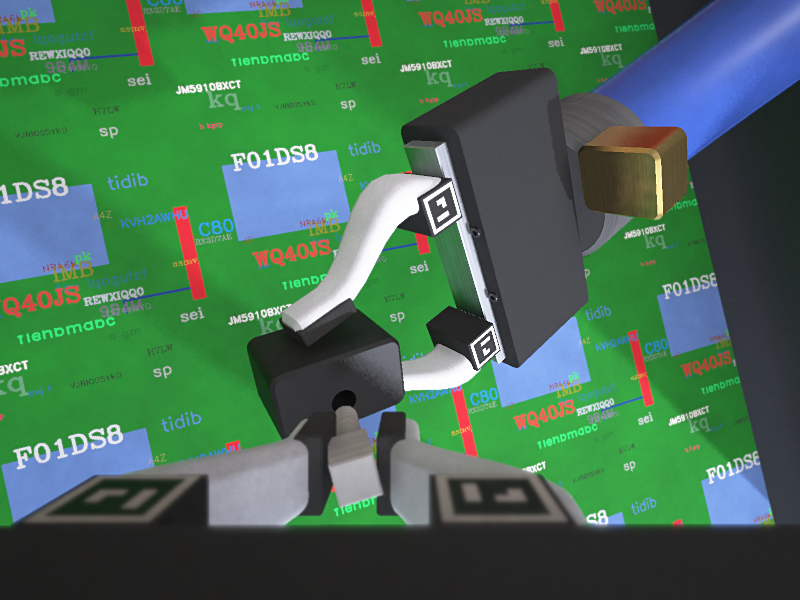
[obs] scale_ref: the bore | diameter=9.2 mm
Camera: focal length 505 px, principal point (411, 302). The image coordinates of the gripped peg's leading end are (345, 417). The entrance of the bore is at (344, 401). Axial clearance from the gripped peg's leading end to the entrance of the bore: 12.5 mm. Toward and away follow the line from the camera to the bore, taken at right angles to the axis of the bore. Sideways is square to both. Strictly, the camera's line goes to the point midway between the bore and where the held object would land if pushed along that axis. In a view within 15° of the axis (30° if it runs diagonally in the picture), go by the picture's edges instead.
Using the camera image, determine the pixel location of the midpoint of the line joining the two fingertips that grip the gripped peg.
(359, 445)
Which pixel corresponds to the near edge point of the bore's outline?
(337, 393)
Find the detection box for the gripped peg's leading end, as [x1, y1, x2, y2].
[333, 405, 357, 429]
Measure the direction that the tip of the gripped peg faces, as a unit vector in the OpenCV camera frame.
[-0.17, -0.03, 0.98]
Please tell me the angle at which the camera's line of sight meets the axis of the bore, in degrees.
37°
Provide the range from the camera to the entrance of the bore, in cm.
18.2 cm
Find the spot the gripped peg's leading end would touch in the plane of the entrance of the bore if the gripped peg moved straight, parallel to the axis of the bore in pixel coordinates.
(331, 399)
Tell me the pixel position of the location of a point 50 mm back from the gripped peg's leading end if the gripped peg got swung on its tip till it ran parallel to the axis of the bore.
(423, 518)
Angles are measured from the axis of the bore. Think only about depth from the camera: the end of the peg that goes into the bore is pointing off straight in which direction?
Away from the camera
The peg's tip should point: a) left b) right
a
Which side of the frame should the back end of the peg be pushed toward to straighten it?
Right
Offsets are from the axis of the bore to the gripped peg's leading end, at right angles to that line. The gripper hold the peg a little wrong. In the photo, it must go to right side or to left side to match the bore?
Right side
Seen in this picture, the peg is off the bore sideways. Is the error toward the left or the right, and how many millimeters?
Toward the left, 2.8 mm
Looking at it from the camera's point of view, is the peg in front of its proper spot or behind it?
front
